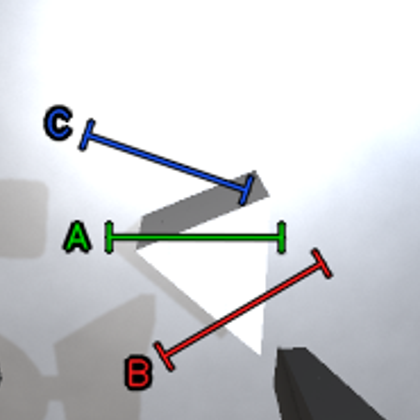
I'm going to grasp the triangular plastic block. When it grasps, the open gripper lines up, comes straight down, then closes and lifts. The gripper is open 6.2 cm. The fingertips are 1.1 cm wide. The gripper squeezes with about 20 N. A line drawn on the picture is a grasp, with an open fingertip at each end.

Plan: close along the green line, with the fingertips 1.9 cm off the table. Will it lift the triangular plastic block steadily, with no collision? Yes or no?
Yes
